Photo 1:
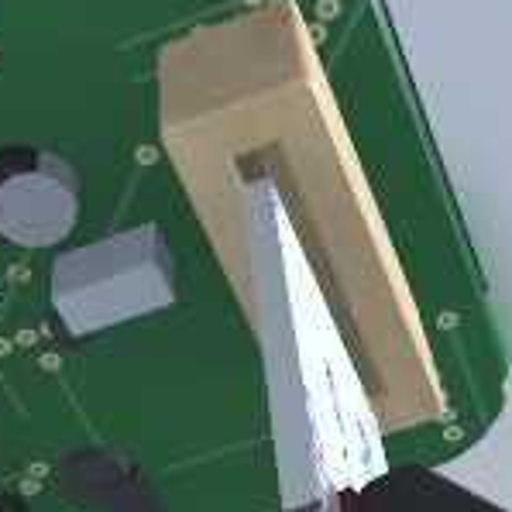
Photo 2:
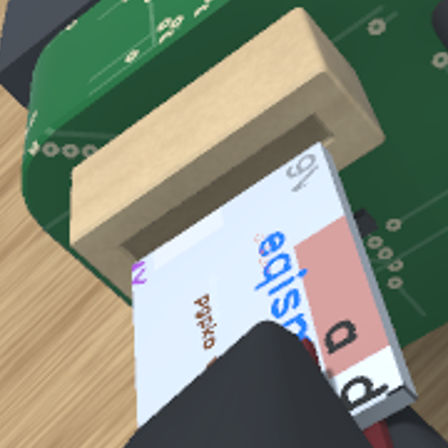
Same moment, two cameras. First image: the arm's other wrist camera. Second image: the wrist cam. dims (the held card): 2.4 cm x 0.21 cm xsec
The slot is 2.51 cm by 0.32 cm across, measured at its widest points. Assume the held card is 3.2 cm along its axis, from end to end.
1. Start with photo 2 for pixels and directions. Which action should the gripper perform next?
It's lined up and straight, so slide it straight in.
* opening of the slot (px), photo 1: (313, 285)
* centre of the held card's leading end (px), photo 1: (312, 308)
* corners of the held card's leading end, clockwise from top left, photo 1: (241, 185), (269, 175), (375, 417), (350, 425)
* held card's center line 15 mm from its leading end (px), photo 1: (337, 446)
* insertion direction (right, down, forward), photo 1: [-0.02, -0.53, 0.85]
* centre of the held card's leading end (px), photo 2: (227, 211)
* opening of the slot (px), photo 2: (222, 194)
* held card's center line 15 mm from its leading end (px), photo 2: (245, 312)
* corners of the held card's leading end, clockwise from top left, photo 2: (131, 264), (319, 140), (331, 153), (144, 276)
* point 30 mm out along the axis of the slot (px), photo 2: (262, 418)
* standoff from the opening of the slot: 2.5 mm
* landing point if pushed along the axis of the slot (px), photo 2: (225, 196)
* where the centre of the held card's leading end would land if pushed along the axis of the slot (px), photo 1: (308, 287)
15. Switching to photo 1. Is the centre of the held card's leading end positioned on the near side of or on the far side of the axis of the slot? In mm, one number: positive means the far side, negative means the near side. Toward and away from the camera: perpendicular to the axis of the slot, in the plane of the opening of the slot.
0.1
